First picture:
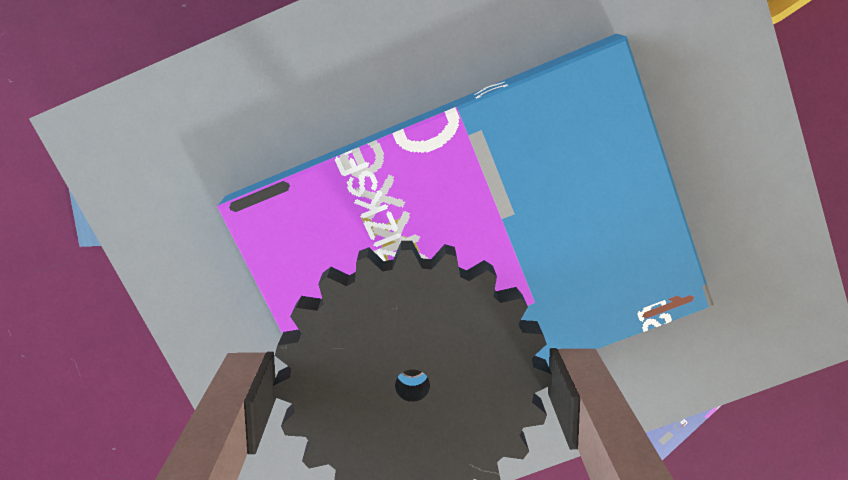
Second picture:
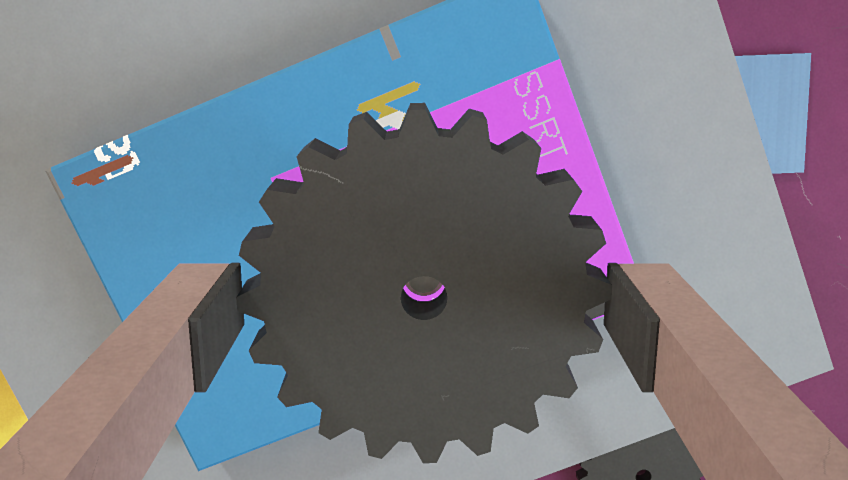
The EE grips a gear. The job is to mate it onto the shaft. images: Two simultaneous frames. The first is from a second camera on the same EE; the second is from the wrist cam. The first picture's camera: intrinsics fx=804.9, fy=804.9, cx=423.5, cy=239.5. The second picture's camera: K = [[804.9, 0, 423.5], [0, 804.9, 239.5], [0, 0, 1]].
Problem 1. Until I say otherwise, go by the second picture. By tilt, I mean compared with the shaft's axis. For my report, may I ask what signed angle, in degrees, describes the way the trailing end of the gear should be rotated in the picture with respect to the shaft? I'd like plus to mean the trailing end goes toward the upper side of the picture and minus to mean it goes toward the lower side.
+4°
